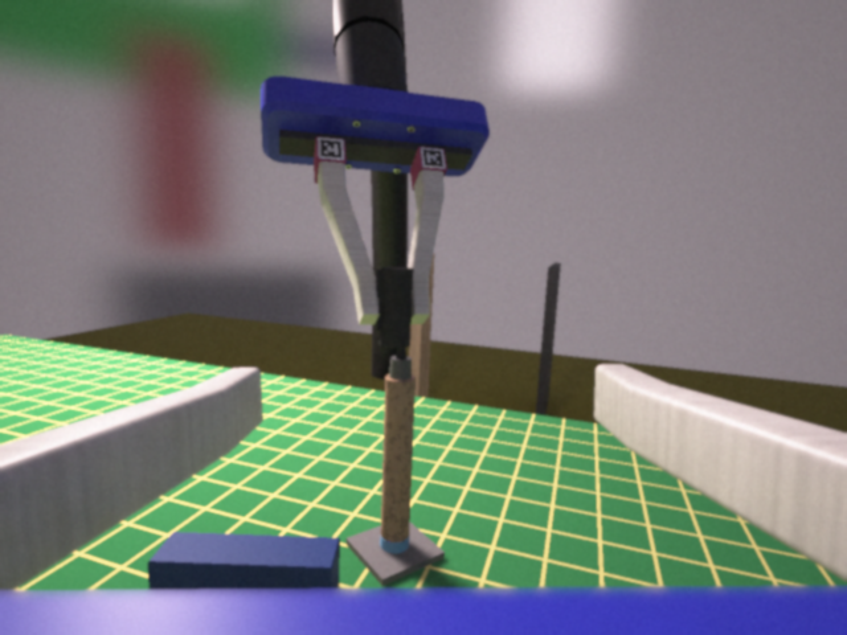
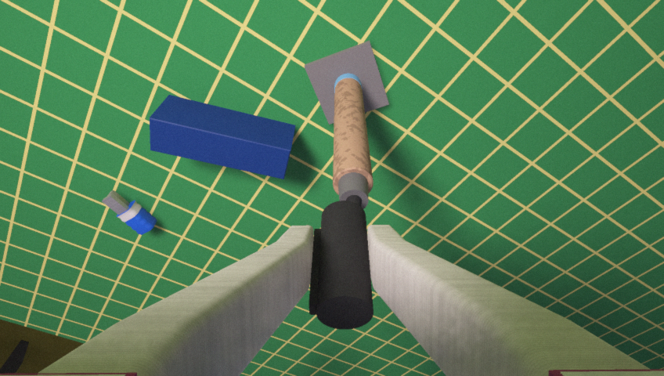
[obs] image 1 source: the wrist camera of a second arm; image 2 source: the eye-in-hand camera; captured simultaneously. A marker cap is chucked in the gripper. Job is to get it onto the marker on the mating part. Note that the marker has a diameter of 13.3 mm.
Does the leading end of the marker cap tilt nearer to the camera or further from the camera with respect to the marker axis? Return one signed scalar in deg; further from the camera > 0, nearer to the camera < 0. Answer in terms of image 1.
+1

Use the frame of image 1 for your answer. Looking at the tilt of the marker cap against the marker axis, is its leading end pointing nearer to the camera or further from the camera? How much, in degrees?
1 degree further

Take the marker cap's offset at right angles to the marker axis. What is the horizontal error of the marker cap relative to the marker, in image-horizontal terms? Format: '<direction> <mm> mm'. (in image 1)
left 4 mm

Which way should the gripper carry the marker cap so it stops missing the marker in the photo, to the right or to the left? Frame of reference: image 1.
It should carry it to the right.

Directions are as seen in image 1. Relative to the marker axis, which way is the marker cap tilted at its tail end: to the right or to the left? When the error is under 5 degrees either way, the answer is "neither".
neither

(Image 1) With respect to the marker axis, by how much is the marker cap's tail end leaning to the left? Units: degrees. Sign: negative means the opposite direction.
0

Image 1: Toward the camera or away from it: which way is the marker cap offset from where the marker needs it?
Toward

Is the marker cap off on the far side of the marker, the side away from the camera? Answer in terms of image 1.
No
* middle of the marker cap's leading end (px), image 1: [394, 344]
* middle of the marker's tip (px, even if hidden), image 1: [401, 345]
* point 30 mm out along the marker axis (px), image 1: [403, 294]
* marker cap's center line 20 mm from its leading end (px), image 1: [396, 310]
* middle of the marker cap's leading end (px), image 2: [343, 217]
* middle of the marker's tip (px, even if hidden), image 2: [354, 213]
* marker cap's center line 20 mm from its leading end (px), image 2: [344, 255]
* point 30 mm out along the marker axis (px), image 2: [357, 272]
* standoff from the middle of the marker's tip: 1 mm
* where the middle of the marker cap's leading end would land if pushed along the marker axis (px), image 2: [343, 215]
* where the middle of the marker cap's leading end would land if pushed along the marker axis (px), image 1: [394, 346]
